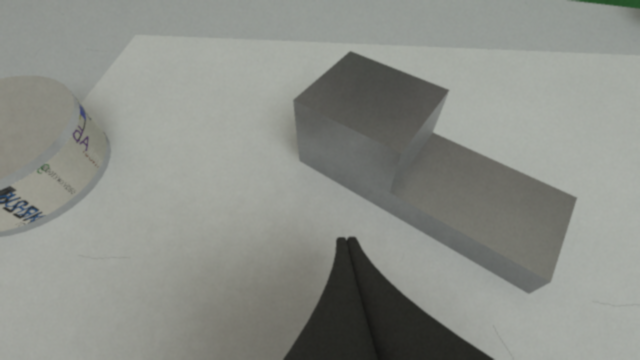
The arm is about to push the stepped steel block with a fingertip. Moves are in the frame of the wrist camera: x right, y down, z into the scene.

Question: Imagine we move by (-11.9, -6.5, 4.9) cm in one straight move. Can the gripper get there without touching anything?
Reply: Yes.

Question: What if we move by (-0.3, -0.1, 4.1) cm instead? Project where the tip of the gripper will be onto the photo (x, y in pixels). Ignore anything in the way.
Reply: (334, 230)

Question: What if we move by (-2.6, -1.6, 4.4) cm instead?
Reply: (288, 200)

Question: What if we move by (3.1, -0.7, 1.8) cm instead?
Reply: (414, 224)

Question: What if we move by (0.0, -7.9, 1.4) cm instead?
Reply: (343, 52)
